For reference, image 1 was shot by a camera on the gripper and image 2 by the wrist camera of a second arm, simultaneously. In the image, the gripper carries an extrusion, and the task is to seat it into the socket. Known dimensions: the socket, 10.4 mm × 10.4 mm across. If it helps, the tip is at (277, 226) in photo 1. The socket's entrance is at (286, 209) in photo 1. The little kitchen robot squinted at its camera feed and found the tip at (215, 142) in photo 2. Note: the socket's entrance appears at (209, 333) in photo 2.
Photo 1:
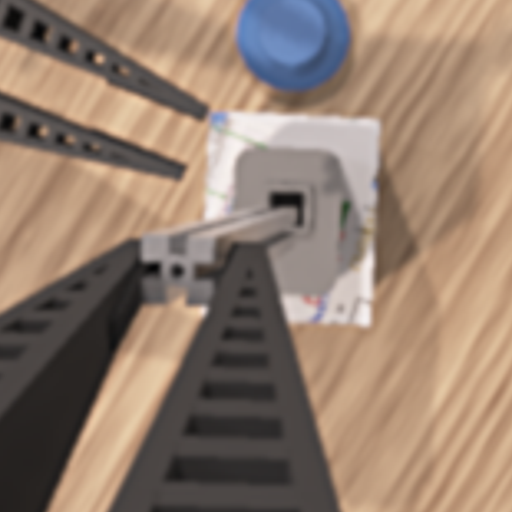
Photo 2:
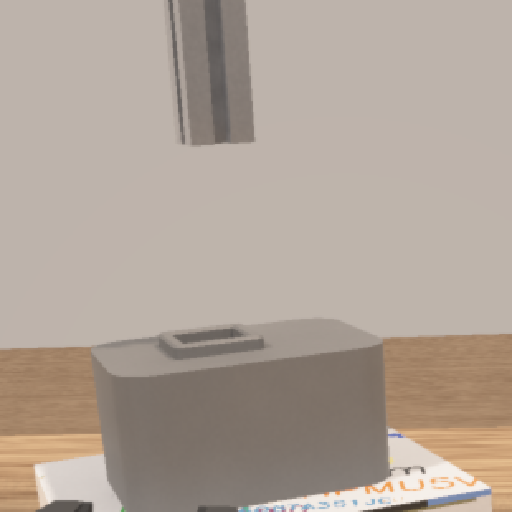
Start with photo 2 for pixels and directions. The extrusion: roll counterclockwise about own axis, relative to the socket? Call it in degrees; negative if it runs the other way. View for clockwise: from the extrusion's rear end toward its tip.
1
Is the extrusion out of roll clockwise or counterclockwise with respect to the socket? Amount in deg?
1° counterclockwise
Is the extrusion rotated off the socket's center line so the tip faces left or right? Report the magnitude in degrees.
1° left
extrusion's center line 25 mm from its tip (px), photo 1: (266, 231)
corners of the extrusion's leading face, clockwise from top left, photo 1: (259, 206), (297, 208), (295, 245), (258, 244)
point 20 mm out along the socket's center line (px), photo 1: (282, 211)
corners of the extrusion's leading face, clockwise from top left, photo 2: (176, 143), (237, 139), (255, 142), (191, 146)
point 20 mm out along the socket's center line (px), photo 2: (197, 207)
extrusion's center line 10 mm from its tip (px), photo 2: (209, 74)
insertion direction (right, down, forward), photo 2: [0.06, 0.95, 0.31]
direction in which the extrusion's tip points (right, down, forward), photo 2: [0.04, 0.94, 0.35]
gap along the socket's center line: 29.5 mm
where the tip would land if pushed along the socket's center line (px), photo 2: (232, 331)
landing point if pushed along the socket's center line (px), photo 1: (284, 221)
